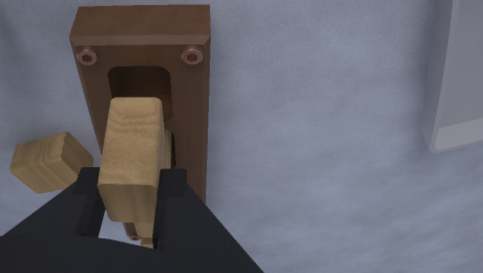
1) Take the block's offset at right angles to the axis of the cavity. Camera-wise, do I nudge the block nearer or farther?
nearer
